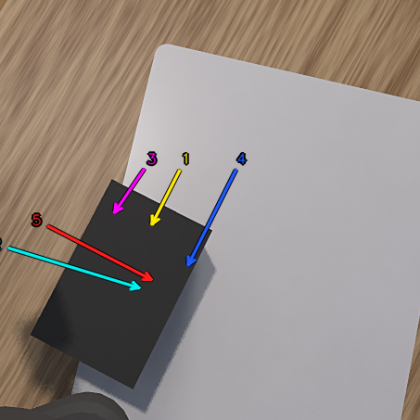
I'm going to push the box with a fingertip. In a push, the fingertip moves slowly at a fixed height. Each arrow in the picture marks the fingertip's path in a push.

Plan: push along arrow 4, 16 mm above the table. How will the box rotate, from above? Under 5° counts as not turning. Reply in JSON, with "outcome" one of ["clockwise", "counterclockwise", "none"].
{"outcome": "clockwise"}
